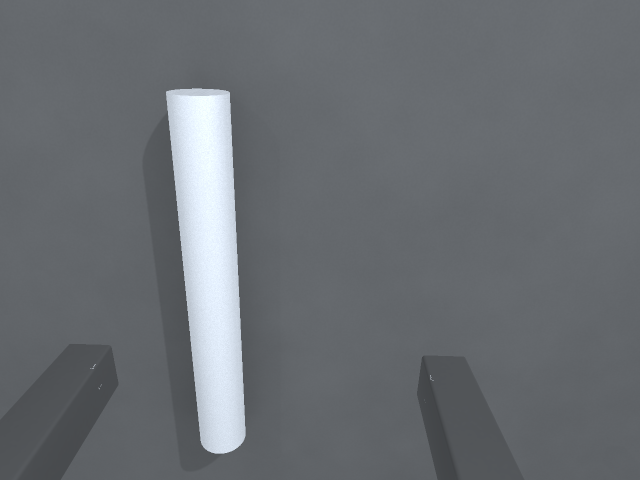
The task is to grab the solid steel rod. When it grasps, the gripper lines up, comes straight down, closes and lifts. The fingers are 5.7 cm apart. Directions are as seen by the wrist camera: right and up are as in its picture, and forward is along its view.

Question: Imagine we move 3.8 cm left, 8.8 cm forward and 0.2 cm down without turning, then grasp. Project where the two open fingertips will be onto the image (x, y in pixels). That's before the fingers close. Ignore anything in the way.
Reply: (118, 307) and (269, 312)

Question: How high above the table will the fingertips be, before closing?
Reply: 2.6 cm

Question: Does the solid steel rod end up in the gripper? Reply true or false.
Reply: false
